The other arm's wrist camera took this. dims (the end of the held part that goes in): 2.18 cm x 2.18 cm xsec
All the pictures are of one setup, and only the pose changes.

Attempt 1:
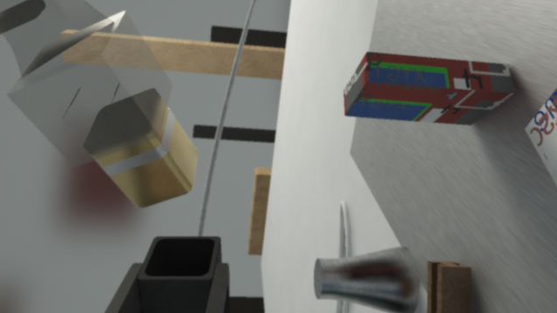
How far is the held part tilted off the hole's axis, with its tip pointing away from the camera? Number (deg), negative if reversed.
12
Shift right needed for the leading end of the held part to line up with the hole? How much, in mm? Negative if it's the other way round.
2.0
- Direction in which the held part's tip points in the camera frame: [0.37, 0.72, 0.58]
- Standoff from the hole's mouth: 32.0 mm

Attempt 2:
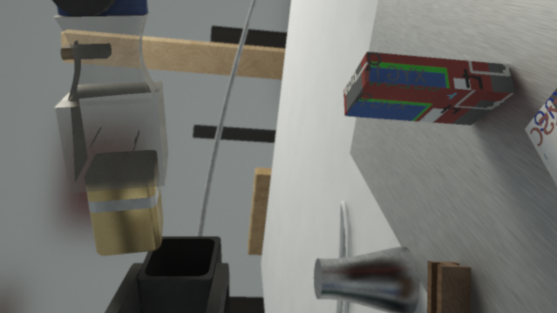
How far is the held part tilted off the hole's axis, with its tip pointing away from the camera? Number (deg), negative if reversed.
-1
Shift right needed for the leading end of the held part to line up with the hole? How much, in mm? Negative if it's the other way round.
16.7
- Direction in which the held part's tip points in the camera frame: [0.00, 0.94, 0.34]
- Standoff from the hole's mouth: 8.7 mm

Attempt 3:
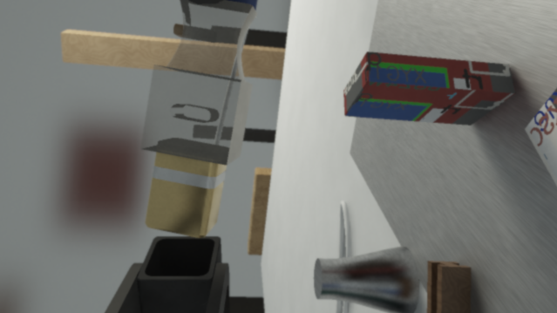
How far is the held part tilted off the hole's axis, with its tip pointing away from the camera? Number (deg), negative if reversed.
-14
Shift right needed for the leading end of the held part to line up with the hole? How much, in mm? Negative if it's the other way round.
-1.2
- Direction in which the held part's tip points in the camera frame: [-0.17, 0.98, 0.07]
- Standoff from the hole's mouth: 14.4 mm

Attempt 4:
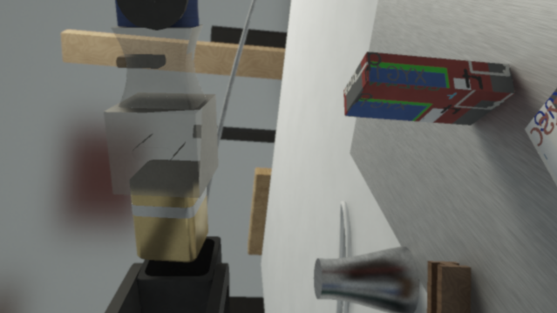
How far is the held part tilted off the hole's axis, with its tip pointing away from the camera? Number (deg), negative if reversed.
-3
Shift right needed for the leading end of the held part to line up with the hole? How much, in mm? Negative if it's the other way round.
2.2
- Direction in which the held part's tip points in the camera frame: [0.00, 0.95, 0.30]
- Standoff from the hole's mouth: 4.6 mm

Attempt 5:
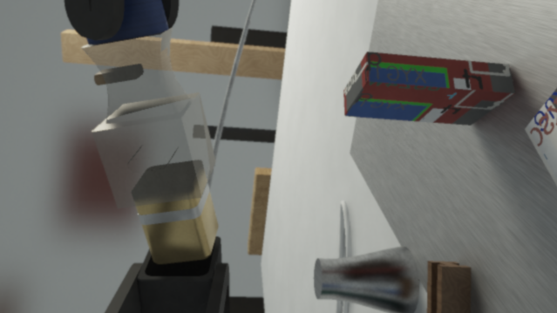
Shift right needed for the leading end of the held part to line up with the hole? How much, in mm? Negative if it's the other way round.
-2.7
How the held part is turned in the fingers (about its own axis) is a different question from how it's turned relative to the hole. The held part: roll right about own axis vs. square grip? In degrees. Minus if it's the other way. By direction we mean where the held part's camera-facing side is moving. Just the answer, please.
26
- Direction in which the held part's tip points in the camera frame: [0.17, 0.92, 0.35]
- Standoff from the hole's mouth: 2.5 mm

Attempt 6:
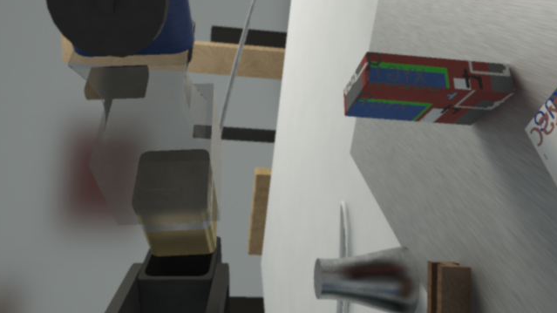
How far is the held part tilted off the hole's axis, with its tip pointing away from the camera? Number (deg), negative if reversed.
27
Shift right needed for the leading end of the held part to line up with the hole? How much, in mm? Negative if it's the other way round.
-2.4
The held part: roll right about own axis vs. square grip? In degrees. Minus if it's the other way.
0
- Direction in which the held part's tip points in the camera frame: [0.00, 0.67, 0.74]
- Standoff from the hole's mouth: 15.8 mm

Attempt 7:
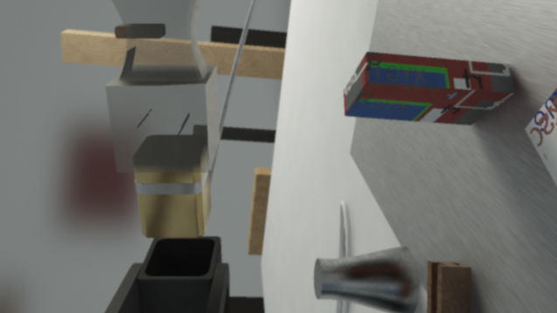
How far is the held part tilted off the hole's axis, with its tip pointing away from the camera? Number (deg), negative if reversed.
0
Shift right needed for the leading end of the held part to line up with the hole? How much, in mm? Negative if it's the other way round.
0.0
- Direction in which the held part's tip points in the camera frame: [0.00, 0.94, 0.35]
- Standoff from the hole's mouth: 14.9 mm

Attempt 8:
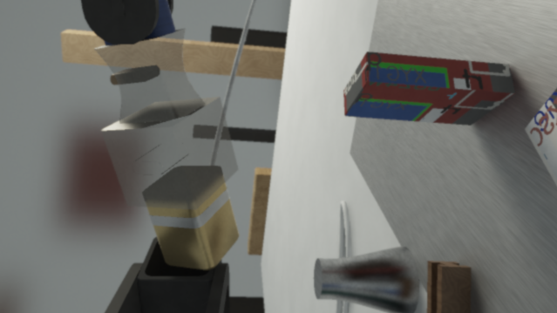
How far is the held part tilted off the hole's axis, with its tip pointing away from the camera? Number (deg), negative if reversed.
-4
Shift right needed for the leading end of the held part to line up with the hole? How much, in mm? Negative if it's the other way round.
-8.3
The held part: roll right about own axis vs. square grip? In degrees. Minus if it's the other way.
-25
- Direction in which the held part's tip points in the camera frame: [0.20, 0.92, 0.33]
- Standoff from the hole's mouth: 2.7 mm
